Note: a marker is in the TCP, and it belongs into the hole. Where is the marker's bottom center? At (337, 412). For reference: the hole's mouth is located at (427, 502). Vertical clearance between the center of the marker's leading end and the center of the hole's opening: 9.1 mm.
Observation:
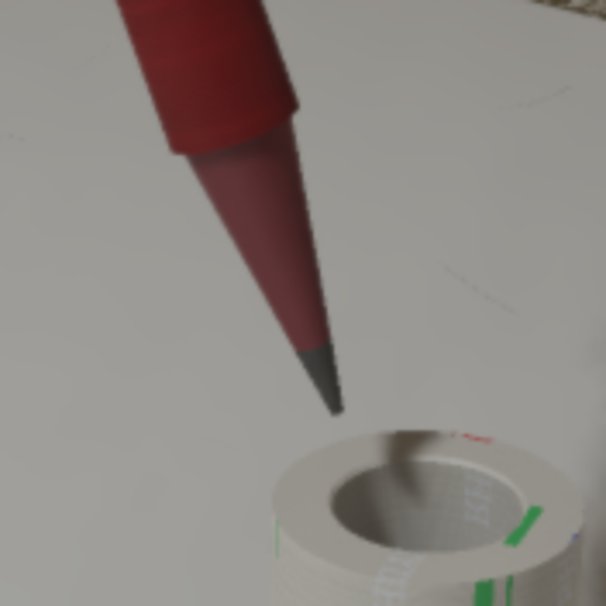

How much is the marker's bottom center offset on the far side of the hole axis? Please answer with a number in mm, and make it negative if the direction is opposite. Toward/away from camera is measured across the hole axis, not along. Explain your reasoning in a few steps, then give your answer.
Bottom at (337, 412), hole at (427, 502)
Gap along the axis ≈ 9.1 mm
Pushed straight in, it lands at (335, 492)
Its miss has a component of 7.6 px farther from the camera
Scale that way ≈ 4.72 px/mm
Offset = 7.6 / 4.72 = 1.6 mm
Answer: 1.6
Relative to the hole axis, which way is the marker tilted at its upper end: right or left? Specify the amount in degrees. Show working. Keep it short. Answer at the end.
Bottom at (337, 412)
30 mm back along its center line: (240, 143)
If it were straight, that would be at (343, 138)
The difference has a component of 104.0 px left
At about 10.06 px/mm, that's 104.0 / 10.06 = 10.3 mm
Its upper end leans asin(10.3 / 30) = 20° that way, so its bottom points right
Answer: Left, 20 degrees
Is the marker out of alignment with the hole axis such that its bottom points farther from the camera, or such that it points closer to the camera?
Closer
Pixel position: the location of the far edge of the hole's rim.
(427, 458)
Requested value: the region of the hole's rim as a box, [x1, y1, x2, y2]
[332, 457, 522, 550]
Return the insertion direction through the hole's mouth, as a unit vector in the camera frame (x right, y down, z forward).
[-0.02, 0.95, 0.31]
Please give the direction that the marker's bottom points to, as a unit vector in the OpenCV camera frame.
[0.32, 0.93, 0.19]
